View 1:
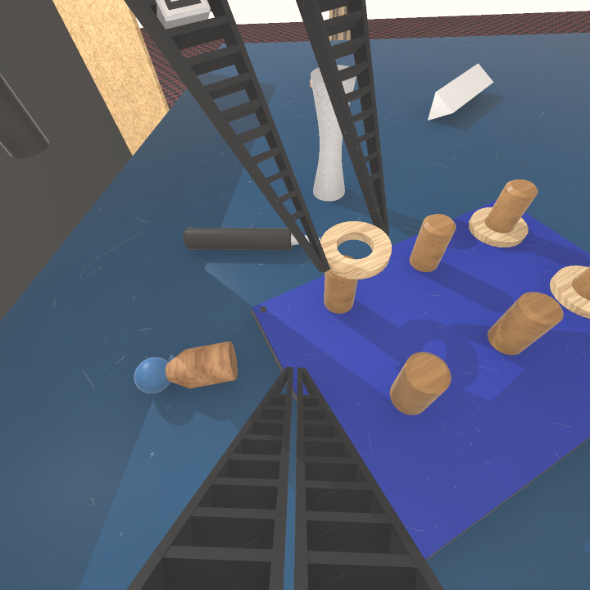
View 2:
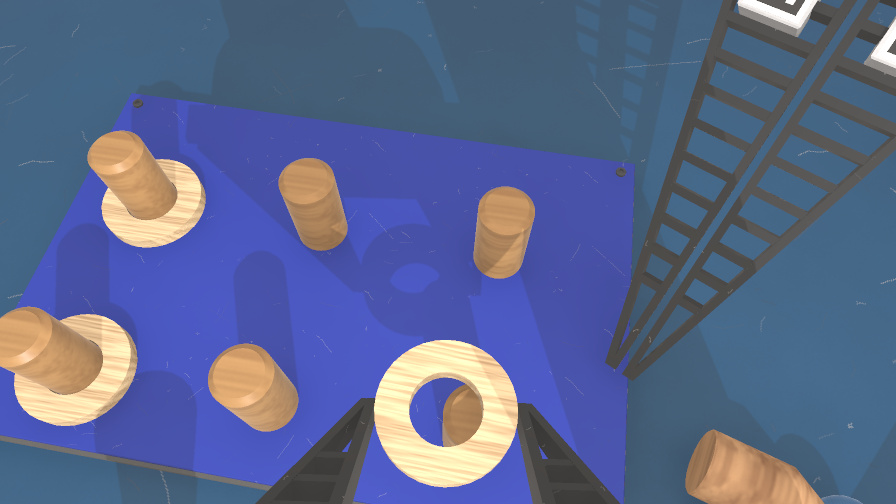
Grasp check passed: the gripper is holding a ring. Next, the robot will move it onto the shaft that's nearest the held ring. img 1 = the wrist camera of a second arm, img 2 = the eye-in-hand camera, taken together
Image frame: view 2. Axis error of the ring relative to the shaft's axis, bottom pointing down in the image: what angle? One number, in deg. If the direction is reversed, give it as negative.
0.1
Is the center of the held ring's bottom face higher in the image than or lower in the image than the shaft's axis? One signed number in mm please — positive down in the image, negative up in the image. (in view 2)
0.5
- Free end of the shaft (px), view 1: [342, 264]
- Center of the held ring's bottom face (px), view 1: [354, 252]
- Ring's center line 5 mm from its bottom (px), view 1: [355, 245]
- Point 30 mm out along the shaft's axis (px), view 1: [347, 218]
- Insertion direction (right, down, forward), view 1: [0.06, 0.58, 0.81]
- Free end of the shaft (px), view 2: [477, 414]
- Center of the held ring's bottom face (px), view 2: [445, 413]
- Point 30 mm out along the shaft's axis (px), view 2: [484, 382]
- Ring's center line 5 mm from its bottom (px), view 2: [446, 408]
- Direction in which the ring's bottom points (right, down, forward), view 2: [-0.03, 0.46, 0.89]
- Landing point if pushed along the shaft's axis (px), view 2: [445, 415]
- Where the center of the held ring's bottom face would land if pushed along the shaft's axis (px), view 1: [353, 256]
